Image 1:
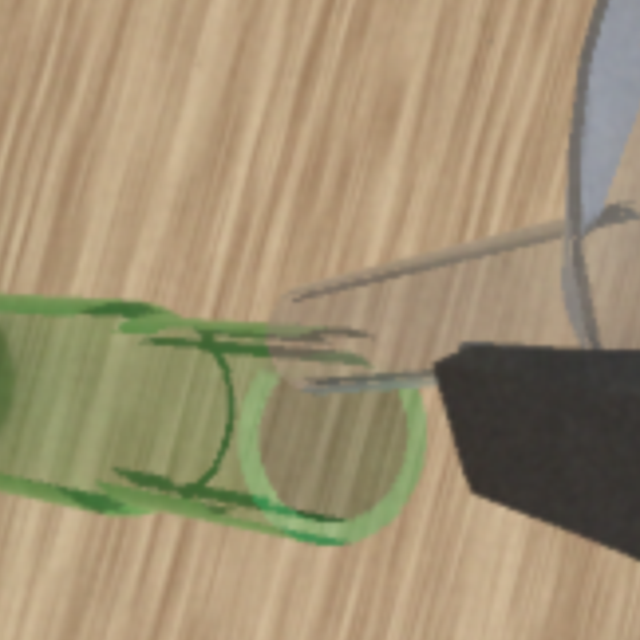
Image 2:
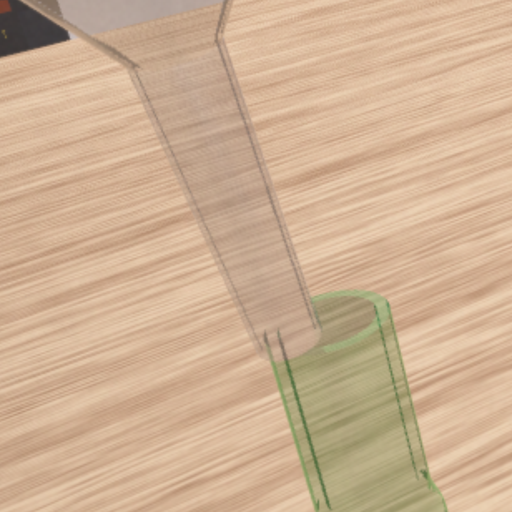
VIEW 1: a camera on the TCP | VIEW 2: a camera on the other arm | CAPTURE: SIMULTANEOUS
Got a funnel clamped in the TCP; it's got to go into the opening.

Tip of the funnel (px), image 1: [316, 338]
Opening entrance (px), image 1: [334, 436]
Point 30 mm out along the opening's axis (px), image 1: [532, 463]
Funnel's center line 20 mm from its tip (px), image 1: [433, 319]
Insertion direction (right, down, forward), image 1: [-0.38, 0.00, 0.92]
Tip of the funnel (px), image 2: [289, 339]
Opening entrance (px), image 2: [327, 321]
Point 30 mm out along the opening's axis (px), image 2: [280, 147]
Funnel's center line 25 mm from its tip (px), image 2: [233, 199]
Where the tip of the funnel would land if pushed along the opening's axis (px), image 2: [293, 354]
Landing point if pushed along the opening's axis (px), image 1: [301, 337]

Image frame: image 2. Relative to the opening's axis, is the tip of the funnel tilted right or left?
Right

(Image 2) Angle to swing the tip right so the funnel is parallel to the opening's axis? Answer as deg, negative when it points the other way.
-4

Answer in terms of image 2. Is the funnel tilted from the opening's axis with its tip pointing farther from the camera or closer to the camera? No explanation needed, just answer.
Farther

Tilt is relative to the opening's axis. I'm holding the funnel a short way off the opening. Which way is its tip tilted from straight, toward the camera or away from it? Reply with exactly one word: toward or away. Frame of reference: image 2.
away

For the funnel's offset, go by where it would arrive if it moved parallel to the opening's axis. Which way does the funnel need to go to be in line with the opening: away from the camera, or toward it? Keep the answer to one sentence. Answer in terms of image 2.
It needs to go away from the camera.

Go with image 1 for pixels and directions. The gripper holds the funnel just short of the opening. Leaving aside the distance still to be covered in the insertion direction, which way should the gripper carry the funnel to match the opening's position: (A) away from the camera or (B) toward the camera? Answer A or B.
A

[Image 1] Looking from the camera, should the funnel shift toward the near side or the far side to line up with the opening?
Far side
